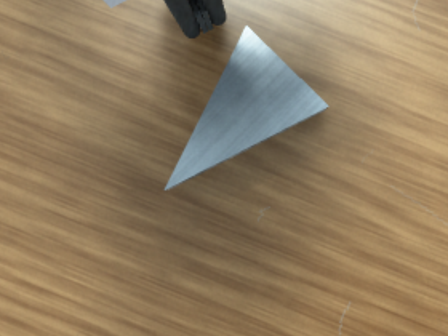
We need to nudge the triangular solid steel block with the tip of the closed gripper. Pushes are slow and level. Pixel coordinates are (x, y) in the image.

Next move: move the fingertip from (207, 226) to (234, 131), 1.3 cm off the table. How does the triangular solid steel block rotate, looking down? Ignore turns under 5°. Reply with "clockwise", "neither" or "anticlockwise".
clockwise
